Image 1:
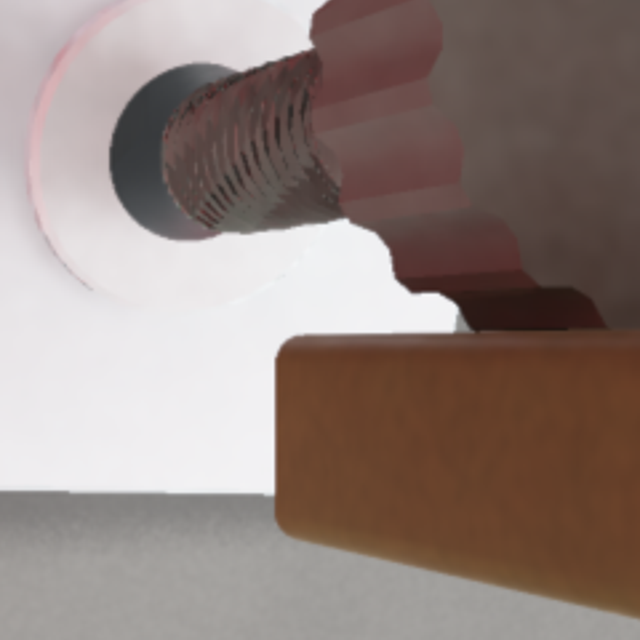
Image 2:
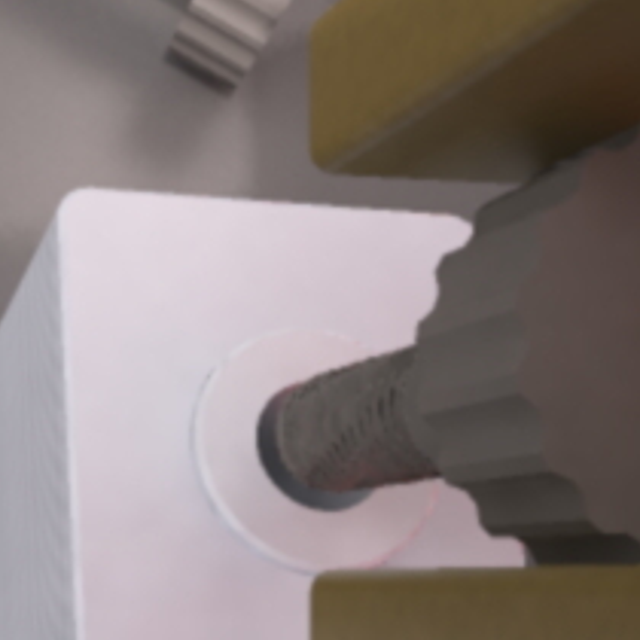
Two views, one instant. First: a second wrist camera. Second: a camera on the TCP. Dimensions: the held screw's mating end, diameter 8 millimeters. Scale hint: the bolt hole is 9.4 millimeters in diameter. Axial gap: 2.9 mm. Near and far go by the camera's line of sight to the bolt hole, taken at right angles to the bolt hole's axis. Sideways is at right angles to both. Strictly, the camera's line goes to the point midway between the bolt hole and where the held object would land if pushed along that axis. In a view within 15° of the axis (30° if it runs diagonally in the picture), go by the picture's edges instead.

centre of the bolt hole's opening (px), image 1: (195, 153)
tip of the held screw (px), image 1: (230, 158)
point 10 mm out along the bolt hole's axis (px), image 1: (274, 186)
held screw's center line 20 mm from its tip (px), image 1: (434, 108)
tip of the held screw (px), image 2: (329, 433)
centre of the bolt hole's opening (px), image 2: (321, 445)
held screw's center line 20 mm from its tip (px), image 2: (500, 395)
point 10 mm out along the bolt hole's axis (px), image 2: (391, 389)
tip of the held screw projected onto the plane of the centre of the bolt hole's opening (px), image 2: (311, 448)
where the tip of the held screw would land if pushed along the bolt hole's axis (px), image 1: (209, 149)

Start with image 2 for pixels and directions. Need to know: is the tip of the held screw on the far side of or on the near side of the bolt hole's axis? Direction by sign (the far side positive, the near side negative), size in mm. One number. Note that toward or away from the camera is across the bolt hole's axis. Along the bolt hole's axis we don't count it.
-1

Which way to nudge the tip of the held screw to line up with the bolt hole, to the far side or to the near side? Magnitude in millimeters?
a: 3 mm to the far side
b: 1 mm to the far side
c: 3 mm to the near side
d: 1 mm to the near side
b

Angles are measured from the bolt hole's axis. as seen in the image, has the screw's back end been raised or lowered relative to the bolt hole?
it's been lowered.

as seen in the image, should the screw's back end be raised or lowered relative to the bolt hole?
it should be raised.

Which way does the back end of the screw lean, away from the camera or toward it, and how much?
Toward the camera, 9 degrees.

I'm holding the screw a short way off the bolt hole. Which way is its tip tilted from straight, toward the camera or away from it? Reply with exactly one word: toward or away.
away
